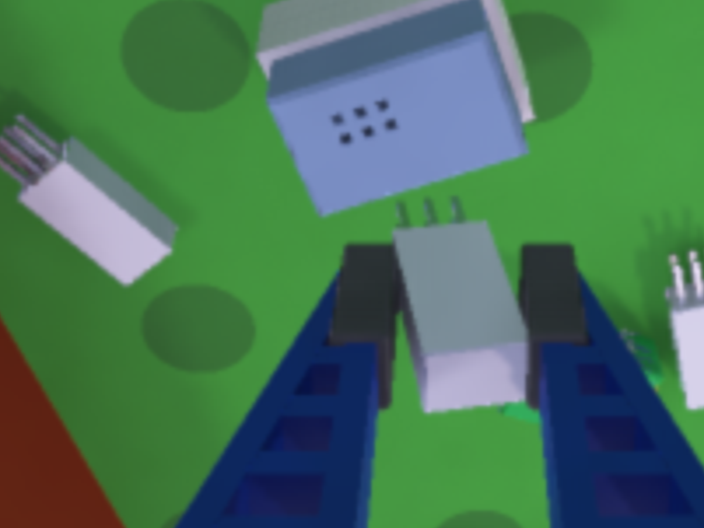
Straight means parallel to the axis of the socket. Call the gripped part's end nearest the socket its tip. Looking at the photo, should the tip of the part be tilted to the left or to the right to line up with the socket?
To the right.
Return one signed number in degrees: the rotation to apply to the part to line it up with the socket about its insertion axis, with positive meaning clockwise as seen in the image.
-18
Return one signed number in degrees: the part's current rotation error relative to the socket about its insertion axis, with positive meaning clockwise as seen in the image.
18
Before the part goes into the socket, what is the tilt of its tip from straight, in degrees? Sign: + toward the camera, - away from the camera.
-2°
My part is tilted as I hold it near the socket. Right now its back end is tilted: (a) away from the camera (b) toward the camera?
b
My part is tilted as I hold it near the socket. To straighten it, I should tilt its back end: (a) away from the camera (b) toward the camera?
a
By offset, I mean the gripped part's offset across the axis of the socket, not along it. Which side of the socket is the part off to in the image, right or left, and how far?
Right, 8 mm
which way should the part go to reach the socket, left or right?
left
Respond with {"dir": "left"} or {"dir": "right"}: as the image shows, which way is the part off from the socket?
{"dir": "right"}
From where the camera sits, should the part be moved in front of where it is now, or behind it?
behind
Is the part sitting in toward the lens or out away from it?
in
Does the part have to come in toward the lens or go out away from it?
out
